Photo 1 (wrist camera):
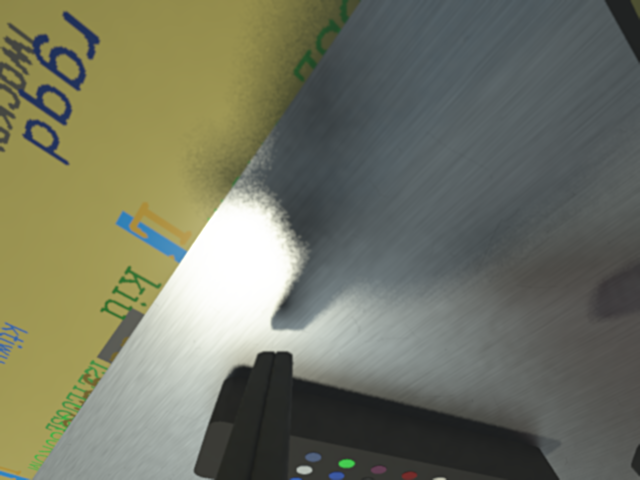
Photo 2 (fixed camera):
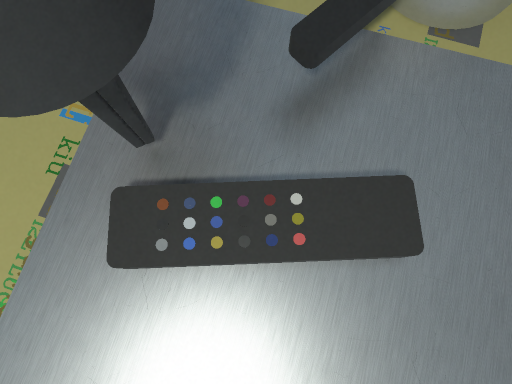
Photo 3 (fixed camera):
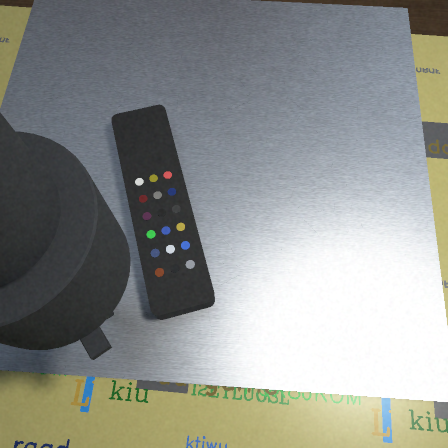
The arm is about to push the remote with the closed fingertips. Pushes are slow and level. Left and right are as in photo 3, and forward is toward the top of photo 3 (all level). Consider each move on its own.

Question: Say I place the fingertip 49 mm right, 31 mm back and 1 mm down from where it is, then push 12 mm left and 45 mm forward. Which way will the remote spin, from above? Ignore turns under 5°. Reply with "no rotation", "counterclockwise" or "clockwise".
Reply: no rotation

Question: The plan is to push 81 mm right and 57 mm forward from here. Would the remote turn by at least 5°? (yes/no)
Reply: yes

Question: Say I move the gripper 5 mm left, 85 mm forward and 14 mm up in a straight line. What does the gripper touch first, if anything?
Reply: Nothing
